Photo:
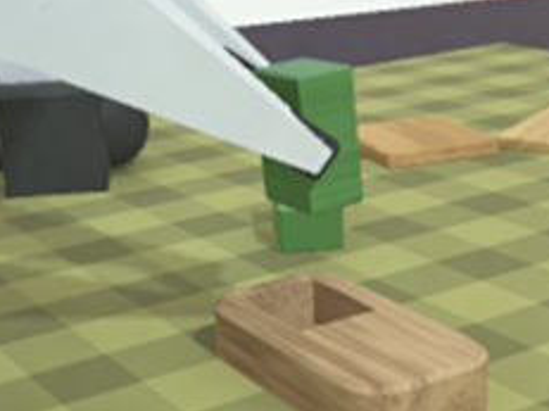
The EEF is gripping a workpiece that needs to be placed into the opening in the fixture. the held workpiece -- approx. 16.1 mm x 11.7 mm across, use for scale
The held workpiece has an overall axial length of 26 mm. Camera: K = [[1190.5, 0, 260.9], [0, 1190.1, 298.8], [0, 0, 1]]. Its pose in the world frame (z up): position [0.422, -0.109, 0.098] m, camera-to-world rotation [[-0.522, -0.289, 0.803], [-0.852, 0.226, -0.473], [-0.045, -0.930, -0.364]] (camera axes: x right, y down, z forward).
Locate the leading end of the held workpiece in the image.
[314, 201]
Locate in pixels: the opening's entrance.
[306, 303]
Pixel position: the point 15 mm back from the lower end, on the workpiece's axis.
[306, 124]
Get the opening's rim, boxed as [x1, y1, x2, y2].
[239, 278, 376, 331]
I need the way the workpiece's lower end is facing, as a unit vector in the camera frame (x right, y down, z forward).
[0.11, 0.93, 0.36]
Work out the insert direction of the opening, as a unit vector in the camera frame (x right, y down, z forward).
[0.04, 0.93, 0.36]
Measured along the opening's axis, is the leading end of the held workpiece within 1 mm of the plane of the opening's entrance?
No
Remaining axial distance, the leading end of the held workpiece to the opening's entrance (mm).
21.1 mm
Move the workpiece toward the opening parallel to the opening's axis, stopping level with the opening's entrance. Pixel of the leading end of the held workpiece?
[317, 304]
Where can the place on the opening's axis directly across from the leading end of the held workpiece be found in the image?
[303, 200]
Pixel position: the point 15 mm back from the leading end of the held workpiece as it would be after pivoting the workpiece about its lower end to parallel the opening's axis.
[311, 124]
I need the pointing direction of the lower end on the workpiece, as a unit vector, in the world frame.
[-0.04, -0.06, -1.00]
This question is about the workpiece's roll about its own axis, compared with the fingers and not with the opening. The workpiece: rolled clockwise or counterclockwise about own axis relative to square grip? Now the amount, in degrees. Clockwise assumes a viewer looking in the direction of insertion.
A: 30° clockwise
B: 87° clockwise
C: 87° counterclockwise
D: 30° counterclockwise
D
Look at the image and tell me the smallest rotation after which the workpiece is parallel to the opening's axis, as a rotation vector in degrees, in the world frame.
[3, -2, 0]
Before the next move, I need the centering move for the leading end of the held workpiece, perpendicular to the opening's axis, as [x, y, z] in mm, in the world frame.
[1.7, 1.4, 0.0]
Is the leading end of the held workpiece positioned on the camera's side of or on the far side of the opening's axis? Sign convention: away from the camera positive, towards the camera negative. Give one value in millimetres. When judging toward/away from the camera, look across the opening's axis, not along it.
-0.7
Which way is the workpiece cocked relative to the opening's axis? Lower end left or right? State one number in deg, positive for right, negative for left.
4
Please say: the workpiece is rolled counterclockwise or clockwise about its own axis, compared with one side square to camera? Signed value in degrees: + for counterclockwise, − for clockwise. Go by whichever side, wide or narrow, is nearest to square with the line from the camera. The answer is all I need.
32
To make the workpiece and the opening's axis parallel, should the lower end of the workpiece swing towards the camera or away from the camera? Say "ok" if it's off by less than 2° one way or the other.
ok
